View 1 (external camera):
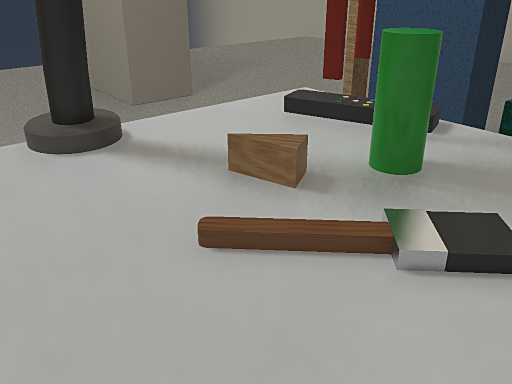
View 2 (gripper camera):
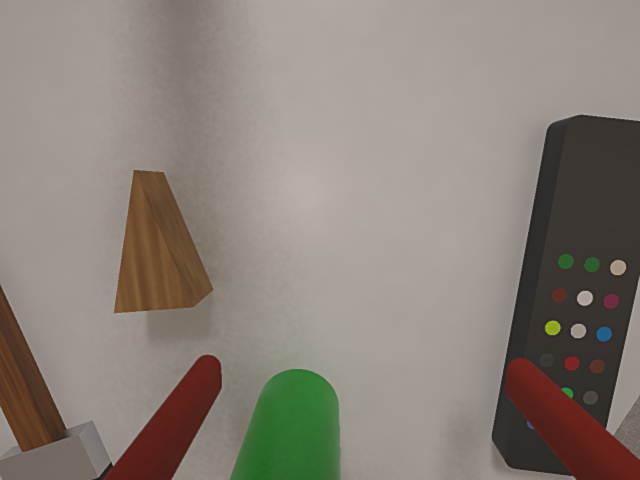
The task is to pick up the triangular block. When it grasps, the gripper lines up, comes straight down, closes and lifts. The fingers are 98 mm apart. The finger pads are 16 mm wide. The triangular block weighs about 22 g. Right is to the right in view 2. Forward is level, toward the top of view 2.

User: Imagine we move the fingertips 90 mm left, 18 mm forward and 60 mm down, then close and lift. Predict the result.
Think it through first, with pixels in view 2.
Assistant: Open fingertips: (71, 282) and (269, 284)
Their height above the table: 14 mm
Way in: clear.
The fingers overlap it by 18 mm from their tips.
Width at the pads: 33 mm
Once gripped, the pads press on it about 15° from head-on.
Weight: about 22 g
Center of mass: (161, 258), 15 mm horizontally from the middle of where it's gripped
The pads can hold that.
Answer: It's held firmly, and lifts cleanly.

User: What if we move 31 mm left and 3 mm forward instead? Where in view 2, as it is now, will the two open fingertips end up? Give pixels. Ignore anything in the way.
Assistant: (135, 366) and (416, 370)

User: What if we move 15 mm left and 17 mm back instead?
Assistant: (180, 421) and (458, 426)
